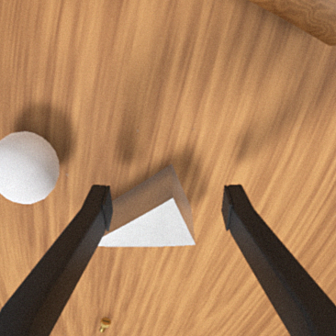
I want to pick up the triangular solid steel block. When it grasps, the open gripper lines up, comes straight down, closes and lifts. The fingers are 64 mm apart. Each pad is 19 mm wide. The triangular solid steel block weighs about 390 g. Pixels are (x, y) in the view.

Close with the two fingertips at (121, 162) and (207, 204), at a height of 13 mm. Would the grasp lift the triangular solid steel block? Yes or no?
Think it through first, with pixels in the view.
Way in: clear.
The fingers overlap it by 23 mm from their tips.
They meet a corner or a slope.
That's too steep for friction to hold.
Answer: No
